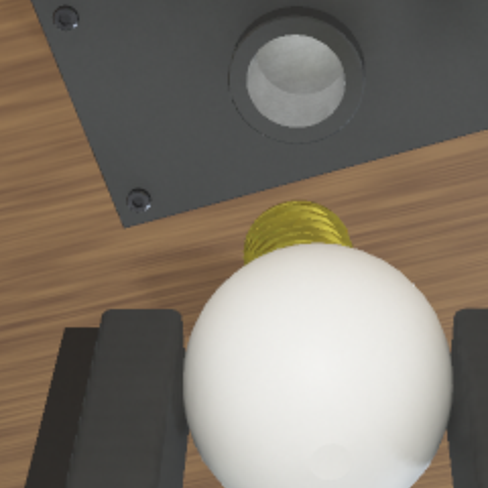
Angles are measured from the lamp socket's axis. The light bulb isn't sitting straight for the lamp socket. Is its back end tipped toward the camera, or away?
Toward

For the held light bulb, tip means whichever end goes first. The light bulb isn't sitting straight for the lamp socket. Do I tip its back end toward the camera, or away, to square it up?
Away

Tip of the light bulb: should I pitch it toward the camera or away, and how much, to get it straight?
Toward, 3.5°

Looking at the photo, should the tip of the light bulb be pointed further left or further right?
It should be pointed further right.

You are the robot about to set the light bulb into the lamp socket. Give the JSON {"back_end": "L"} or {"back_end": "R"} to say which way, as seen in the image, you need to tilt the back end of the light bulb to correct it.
{"back_end": "L"}

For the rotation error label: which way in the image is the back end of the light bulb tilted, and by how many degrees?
Right, 7.3°

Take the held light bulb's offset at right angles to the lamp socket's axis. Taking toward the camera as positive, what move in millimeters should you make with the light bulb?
10.7 mm

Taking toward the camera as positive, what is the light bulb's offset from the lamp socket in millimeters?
-10.7 mm

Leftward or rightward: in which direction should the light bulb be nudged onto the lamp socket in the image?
Leftward

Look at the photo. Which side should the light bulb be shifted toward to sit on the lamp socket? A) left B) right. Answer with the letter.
A

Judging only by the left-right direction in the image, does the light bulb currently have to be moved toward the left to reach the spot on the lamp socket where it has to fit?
Yes
